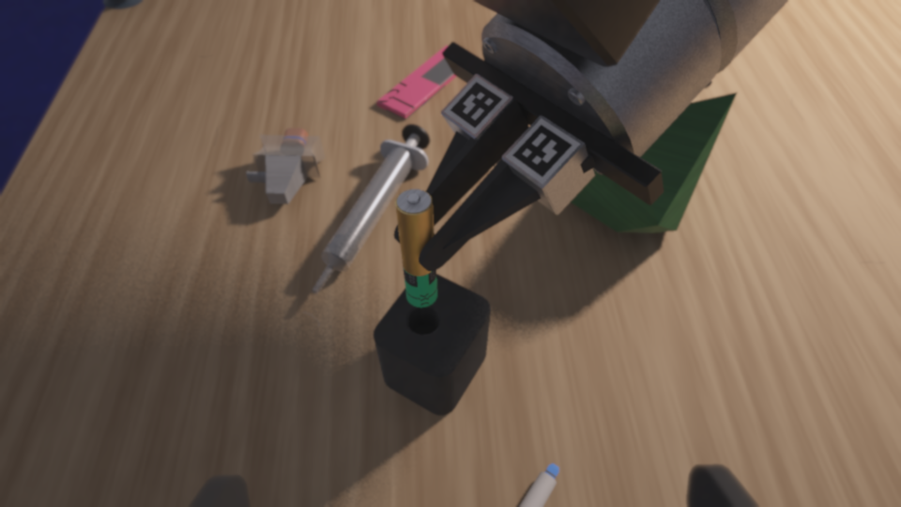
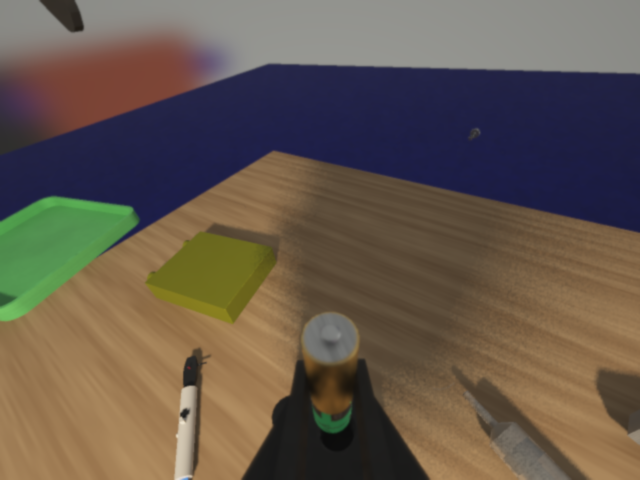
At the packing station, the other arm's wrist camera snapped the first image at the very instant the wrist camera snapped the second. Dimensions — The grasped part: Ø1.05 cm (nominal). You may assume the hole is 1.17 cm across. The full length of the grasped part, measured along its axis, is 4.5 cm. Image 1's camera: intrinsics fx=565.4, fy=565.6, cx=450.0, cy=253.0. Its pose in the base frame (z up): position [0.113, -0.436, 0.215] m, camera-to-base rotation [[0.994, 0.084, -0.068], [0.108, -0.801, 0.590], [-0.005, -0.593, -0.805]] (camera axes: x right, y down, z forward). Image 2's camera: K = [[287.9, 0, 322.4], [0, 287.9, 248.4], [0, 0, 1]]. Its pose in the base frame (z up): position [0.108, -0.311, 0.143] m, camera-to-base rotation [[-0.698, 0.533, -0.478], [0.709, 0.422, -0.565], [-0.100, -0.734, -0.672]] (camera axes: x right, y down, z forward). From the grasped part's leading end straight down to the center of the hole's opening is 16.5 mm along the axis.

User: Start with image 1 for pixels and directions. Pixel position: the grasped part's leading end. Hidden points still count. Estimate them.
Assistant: (421, 295)
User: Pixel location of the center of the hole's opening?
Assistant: (423, 319)
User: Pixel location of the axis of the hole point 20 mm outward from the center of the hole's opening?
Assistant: (421, 289)
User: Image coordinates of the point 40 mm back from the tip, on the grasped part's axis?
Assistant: (414, 210)
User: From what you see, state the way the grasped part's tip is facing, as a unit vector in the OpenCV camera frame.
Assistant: [0.01, 0.66, 0.75]
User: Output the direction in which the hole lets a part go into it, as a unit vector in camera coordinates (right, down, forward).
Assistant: [0.01, 0.59, 0.80]
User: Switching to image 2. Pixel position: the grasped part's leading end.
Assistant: (332, 411)
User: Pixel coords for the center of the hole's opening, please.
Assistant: (336, 429)
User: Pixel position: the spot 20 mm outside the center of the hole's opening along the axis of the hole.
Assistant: (331, 407)
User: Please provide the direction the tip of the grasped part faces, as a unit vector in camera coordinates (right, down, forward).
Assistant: [0.03, 0.71, 0.71]
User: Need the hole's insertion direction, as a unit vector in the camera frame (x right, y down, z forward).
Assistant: [0.10, 0.73, 0.67]
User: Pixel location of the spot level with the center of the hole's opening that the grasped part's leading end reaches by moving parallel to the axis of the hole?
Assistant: (336, 429)
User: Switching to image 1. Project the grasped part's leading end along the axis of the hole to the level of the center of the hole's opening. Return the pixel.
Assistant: (424, 319)
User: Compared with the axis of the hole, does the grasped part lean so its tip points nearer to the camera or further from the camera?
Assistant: nearer
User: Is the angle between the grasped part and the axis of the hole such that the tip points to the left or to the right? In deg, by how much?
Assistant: 0.0 deg
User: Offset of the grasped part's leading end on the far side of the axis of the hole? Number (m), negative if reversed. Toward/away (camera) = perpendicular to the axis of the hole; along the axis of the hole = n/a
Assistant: 0.000
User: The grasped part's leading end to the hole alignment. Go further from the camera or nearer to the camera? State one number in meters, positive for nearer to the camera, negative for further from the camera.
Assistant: 0.000
